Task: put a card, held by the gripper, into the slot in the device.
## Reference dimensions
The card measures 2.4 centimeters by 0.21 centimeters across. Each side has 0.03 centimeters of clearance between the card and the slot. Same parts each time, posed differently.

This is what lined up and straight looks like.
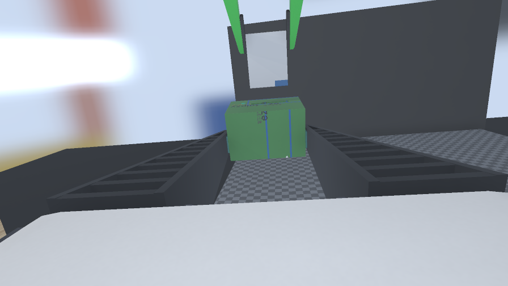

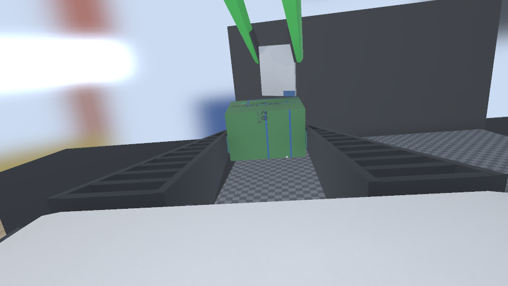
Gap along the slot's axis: 2.5 mm

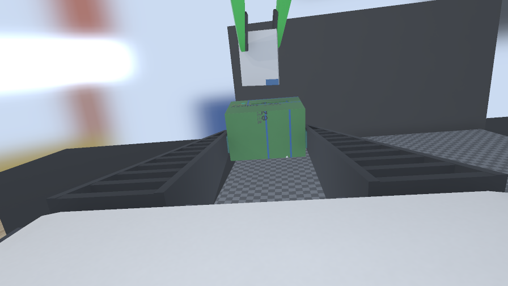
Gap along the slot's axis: 11.6 mm

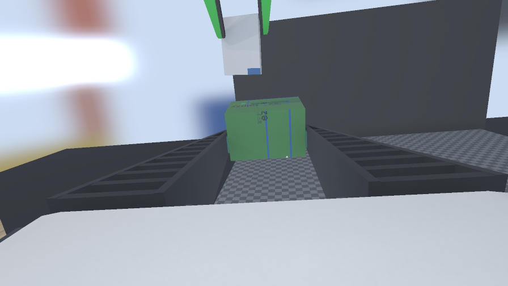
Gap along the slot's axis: 19.9 mm

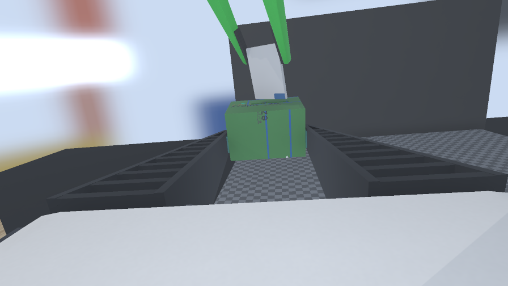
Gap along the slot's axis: 3.4 mm

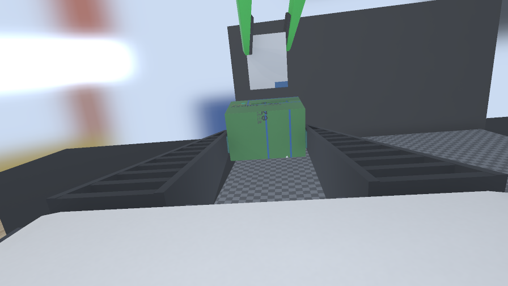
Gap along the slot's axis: 9.3 mm

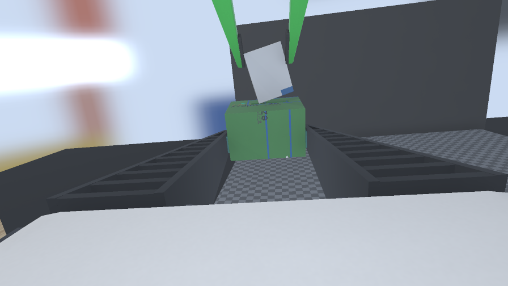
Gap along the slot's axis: 2.8 mm

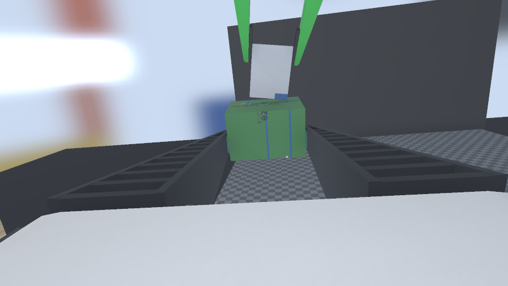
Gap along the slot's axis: 3.4 mm
